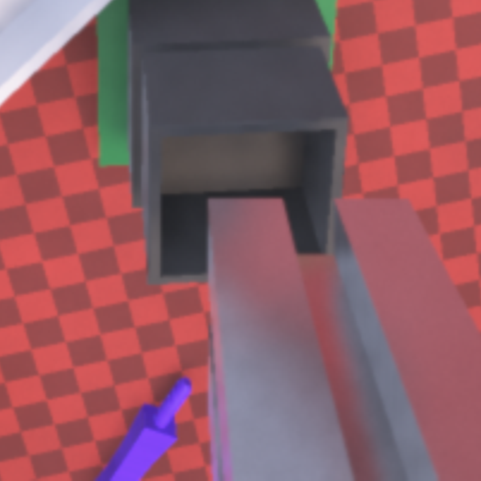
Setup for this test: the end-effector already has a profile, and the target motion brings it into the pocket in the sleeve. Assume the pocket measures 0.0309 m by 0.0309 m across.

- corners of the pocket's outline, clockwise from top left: (161, 137), (336, 129), (325, 267), (159, 277)
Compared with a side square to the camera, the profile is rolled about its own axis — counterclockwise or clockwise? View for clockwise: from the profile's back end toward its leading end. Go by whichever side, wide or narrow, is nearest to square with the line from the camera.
clockwise
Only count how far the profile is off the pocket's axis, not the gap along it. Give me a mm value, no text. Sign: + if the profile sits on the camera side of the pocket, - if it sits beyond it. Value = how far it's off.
6.8
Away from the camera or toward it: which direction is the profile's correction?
Away from the camera.
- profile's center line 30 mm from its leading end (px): (346, 451)
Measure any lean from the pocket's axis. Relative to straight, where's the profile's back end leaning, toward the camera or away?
It's leaning toward the camera.
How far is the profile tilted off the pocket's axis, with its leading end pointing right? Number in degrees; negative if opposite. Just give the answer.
0.7
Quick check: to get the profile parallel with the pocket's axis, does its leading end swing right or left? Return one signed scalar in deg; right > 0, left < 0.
-0.7
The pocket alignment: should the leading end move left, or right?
left
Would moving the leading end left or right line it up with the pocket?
left
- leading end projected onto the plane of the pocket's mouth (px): (273, 166)
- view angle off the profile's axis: 31.6°
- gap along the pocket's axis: 0.0271 m
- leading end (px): (308, 298)
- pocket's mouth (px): (246, 204)
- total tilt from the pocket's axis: 18.0°
